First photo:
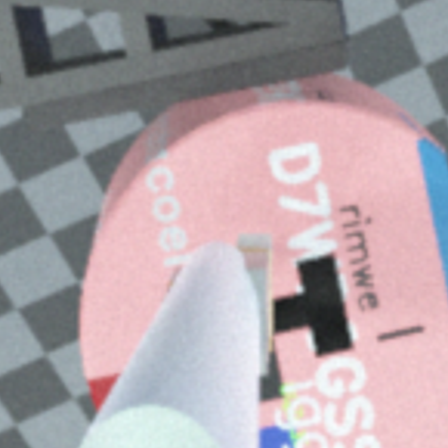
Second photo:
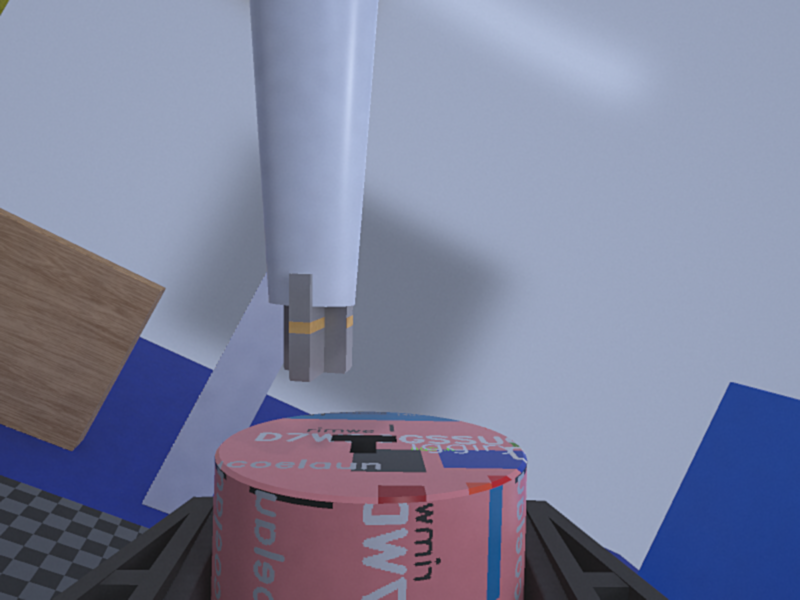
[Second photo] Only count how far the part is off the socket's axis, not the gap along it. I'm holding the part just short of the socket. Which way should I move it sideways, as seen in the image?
Right.

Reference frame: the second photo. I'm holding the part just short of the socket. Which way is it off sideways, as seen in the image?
Left.

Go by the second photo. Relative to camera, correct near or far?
Far

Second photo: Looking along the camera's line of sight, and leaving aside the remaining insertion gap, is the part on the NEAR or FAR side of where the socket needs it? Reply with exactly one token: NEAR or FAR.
NEAR

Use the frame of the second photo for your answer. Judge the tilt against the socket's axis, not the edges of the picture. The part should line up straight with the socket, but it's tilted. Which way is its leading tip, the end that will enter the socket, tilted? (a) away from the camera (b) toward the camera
a

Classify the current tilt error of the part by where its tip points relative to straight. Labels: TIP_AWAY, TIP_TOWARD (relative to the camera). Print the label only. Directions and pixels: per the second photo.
TIP_AWAY
